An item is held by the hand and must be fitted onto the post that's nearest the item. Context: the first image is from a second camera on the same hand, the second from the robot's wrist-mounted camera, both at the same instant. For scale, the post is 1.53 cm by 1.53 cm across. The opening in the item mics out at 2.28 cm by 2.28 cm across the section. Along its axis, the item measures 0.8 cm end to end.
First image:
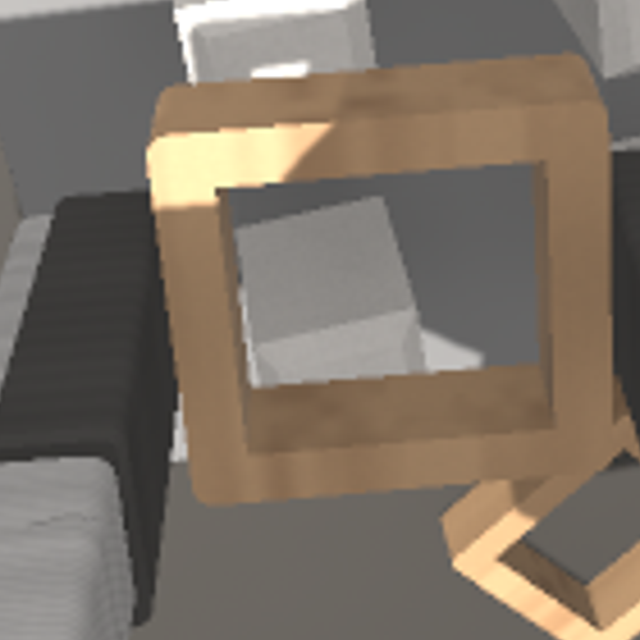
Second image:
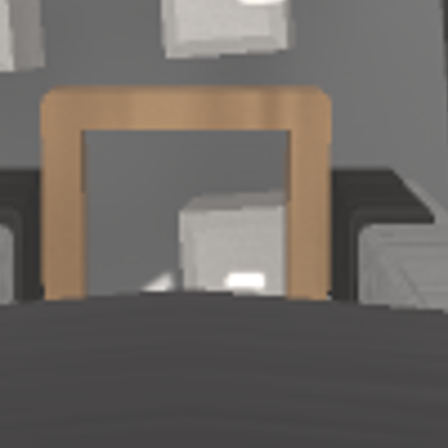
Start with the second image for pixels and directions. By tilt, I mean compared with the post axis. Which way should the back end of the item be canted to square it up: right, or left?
It should be canted left.
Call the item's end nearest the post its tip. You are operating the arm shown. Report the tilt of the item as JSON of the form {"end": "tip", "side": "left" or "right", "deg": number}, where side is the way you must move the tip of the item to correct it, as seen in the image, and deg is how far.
{"end": "tip", "side": "right", "deg": 7}
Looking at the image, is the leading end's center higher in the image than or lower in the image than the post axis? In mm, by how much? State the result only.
8.3 mm higher
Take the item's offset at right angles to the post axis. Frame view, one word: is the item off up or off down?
up
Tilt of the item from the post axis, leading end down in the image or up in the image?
up
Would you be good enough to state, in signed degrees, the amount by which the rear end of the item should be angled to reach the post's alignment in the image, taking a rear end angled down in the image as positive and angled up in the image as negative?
-3°
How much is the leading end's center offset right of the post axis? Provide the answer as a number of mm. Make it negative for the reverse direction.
-5.4
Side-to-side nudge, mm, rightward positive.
5.4 mm
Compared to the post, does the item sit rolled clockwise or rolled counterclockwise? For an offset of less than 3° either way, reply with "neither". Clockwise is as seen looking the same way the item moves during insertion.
clockwise
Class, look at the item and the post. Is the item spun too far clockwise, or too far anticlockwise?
clockwise
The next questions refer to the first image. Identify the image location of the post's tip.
(286, 83)
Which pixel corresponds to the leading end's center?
(386, 251)
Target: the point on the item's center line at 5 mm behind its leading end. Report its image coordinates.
(389, 291)
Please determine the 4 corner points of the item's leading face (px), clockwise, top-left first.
(155, 84), (587, 49), (594, 402), (202, 436)
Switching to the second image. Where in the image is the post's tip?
(241, 272)
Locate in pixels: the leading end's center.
(185, 220)
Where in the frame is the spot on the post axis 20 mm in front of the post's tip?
(226, 304)
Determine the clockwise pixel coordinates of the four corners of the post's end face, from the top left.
(193, 230), (283, 224), (290, 314), (200, 319)
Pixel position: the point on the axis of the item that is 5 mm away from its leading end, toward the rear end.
(185, 228)
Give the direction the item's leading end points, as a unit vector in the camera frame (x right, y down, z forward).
[0.00, -0.14, 0.99]
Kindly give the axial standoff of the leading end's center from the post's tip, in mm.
12.8
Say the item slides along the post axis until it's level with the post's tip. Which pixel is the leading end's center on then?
(198, 205)
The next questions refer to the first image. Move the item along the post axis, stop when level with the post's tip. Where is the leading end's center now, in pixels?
(358, 158)
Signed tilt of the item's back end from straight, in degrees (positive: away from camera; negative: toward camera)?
-4°
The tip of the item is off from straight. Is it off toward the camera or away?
away
